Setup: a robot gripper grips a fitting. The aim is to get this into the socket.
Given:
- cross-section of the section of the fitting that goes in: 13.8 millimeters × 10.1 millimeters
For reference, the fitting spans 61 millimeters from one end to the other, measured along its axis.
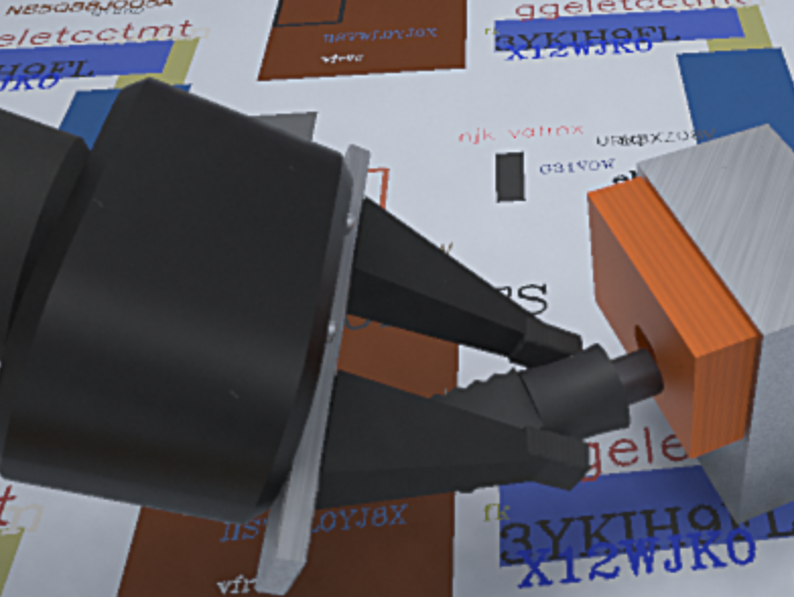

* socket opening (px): (645, 349)
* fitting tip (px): (653, 370)
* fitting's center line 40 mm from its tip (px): (517, 420)
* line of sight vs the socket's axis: 74°
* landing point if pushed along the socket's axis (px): (657, 368)
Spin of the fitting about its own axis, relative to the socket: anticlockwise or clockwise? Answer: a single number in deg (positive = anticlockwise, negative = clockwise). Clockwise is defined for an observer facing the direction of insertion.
0
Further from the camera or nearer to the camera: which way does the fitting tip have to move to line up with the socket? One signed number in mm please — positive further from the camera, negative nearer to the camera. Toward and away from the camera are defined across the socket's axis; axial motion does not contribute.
4.6
